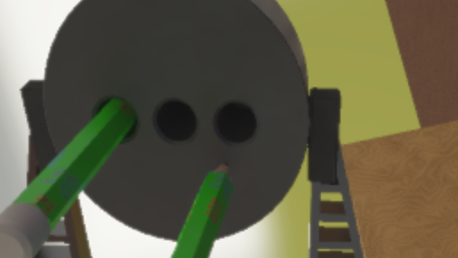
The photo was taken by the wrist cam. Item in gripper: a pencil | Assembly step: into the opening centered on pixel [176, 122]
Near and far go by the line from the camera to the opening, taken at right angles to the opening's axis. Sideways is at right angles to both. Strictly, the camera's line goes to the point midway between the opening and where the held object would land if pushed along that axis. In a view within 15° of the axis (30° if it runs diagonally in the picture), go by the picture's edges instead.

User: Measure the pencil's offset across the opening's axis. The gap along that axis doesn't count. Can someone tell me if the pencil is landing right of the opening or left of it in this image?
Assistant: It's landing right of it.

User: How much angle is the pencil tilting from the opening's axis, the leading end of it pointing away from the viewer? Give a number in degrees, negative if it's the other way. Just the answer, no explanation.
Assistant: -5.6

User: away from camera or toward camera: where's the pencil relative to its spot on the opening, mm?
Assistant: away from camera, 4 mm

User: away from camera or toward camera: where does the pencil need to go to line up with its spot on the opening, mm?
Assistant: toward camera, 4 mm

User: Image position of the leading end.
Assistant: x=226, y=164

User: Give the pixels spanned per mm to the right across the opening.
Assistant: 4.2

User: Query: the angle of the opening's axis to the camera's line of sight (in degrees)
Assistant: 17.6 degrees

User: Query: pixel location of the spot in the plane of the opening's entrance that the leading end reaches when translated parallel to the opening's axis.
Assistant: x=226, y=163
